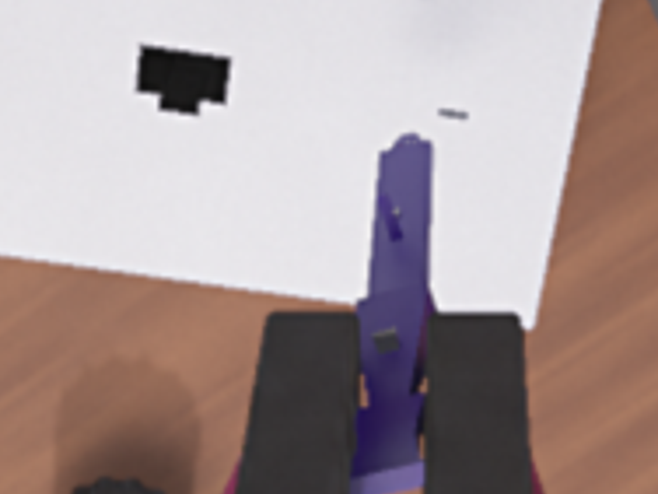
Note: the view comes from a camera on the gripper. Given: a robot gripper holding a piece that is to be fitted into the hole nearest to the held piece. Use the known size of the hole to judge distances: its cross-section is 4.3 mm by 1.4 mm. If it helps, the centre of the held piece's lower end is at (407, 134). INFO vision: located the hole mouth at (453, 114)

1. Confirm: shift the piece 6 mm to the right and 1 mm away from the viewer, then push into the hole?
Not yet. Roll the piece 25° clockwise, as seen from its rear end. Then make that move, and guide it straight in.
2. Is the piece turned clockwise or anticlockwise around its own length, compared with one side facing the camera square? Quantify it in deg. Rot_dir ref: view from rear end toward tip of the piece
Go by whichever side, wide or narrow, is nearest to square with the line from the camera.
Hard to tell from this view: somewhere between 7° clockwise and 24° anticlockwise. A closer look or another angle would help.
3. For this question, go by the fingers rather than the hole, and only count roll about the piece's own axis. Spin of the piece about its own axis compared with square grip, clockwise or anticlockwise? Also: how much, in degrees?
Unclear from this view: somewhere between 4° anticlockwise and 36° anticlockwise. I'd look again from closer, or from another side.
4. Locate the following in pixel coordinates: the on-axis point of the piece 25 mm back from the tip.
(401, 235)
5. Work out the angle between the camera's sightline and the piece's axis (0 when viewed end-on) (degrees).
27
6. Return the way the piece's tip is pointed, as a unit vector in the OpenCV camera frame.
[0.00, -0.35, 0.94]
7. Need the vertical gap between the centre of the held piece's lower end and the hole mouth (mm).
9
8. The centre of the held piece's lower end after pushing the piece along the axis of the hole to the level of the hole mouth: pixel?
(409, 104)
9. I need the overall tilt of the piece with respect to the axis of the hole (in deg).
0
